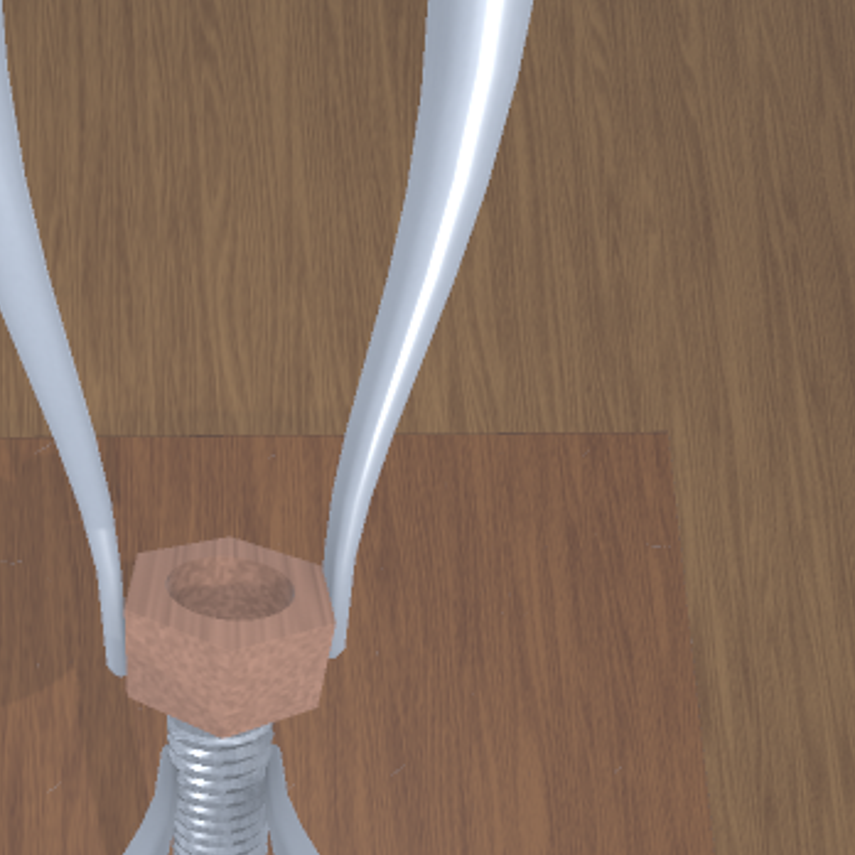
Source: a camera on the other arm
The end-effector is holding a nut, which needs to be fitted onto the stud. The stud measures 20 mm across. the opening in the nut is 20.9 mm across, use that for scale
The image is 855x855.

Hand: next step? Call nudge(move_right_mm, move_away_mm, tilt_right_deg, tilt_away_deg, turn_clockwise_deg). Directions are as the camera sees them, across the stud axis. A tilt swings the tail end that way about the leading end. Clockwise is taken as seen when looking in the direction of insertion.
nudge(-0.5, -3.2, -4, 8, 0)
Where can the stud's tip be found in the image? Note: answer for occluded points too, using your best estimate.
(219, 711)
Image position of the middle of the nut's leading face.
(223, 671)
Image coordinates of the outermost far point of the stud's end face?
(220, 686)
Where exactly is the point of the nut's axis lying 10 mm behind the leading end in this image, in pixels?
(227, 623)
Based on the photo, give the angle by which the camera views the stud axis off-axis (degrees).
58.8°
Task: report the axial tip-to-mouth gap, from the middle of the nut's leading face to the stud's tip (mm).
6.4 mm
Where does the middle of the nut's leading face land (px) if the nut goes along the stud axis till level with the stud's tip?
(222, 702)
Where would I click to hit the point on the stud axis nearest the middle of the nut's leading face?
(219, 679)
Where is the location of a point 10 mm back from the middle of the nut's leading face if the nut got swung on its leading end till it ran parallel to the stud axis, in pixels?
(223, 619)
